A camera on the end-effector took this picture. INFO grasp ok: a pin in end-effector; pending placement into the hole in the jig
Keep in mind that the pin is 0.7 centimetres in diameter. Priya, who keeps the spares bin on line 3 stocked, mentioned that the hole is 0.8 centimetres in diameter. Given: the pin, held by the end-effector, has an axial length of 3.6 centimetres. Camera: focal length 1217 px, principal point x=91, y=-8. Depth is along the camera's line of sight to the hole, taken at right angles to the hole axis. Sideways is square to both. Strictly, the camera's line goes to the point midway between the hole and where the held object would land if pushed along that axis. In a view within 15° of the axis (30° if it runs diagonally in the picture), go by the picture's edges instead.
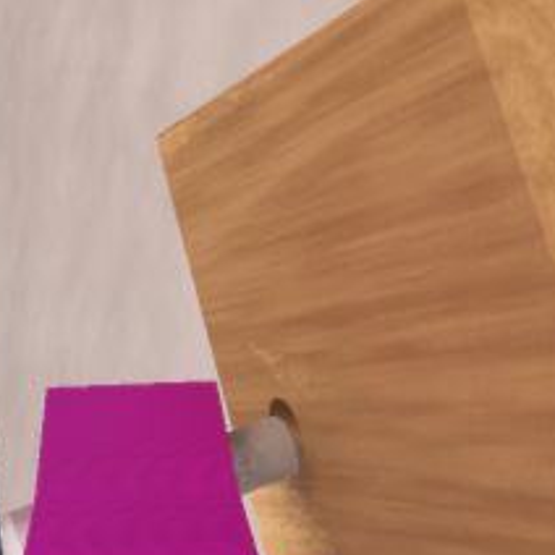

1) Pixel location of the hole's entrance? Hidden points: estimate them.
x=285, y=430
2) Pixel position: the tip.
x=291, y=442
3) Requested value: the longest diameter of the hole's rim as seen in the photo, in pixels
69
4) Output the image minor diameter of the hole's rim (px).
28
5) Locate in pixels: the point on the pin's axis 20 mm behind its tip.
x=136, y=500
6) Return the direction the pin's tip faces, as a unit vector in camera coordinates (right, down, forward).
[0.93, -0.22, 0.31]
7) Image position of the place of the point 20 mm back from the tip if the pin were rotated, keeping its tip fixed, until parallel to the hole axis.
x=138, y=489
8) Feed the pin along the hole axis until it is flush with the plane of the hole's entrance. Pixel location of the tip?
x=306, y=437
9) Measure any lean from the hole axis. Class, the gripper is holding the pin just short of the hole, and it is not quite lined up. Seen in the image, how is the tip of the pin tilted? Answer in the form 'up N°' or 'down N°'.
up 3°
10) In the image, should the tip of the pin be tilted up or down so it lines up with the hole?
down
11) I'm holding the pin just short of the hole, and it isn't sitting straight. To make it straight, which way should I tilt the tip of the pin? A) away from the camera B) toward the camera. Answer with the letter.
A
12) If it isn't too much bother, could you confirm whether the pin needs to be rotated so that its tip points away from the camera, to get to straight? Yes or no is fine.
Yes
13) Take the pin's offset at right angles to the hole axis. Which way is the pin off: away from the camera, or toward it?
toward
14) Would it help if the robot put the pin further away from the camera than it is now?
Yes
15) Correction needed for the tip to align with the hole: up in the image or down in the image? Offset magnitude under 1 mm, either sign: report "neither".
Up
